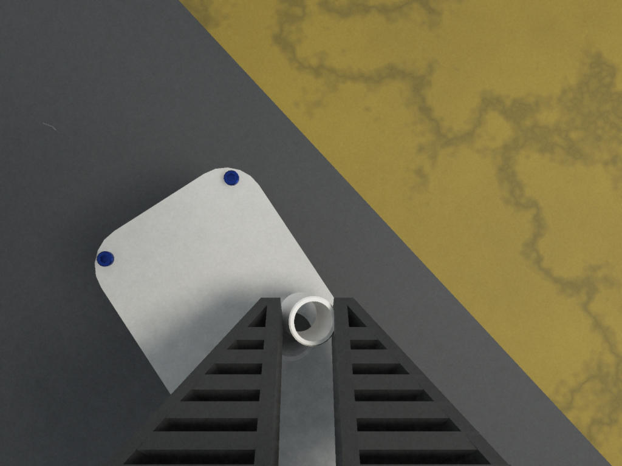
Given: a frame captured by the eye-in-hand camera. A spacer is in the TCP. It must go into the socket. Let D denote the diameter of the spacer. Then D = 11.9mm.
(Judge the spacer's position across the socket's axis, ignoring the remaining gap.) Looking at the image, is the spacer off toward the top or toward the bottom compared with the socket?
It's off toward the top of the image.

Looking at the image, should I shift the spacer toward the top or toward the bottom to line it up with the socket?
Shift it toward the bottom of the image.

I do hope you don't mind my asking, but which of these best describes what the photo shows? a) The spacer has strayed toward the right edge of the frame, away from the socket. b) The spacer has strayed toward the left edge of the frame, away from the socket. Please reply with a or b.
a

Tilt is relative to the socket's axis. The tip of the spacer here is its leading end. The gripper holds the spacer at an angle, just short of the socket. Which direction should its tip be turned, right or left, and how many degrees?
Right, 11 degrees

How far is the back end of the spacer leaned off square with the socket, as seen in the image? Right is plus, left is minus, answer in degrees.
11°

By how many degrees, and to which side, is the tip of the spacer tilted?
11° to the left

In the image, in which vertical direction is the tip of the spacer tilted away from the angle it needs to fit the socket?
Down

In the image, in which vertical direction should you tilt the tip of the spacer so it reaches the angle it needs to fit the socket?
Up
